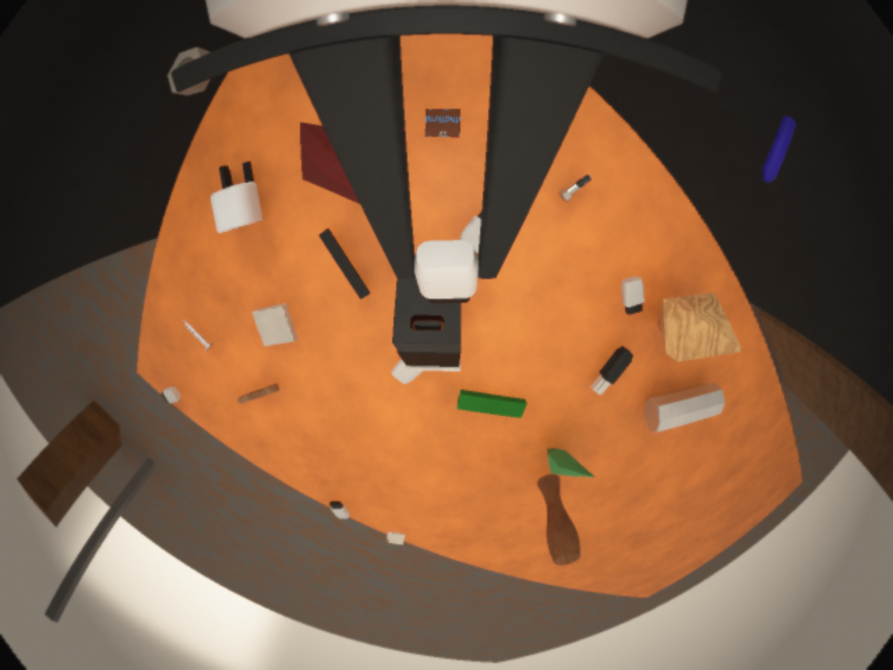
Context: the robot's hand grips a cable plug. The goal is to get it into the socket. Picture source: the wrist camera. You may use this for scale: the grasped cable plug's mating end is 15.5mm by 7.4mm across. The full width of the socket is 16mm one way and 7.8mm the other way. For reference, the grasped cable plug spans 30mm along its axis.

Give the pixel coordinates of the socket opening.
[427, 322]
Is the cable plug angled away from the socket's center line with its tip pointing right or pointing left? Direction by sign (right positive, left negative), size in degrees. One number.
2
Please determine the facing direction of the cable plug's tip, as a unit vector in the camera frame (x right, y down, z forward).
[0.05, 0.28, 0.96]
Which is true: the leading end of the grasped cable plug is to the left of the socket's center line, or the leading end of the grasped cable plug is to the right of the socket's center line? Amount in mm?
right, 10.4 mm
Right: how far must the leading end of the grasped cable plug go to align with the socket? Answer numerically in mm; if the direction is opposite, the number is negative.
-10.4
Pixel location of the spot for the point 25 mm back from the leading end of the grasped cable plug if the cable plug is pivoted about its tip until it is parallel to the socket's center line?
[448, 261]
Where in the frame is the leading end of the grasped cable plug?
[449, 294]
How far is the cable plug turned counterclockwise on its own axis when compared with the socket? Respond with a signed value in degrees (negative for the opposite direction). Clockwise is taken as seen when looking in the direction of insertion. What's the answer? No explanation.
1
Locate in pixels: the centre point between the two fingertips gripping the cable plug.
[446, 271]
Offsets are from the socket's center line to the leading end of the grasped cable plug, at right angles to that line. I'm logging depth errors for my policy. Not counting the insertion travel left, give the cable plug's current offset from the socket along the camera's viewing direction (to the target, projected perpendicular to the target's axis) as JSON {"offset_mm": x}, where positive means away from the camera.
{"offset_mm": -1.6}
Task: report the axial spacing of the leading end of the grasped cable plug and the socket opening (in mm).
35.4 mm
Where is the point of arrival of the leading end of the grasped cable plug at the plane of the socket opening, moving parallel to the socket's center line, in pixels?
[449, 323]
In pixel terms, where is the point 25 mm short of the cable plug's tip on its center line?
[445, 261]
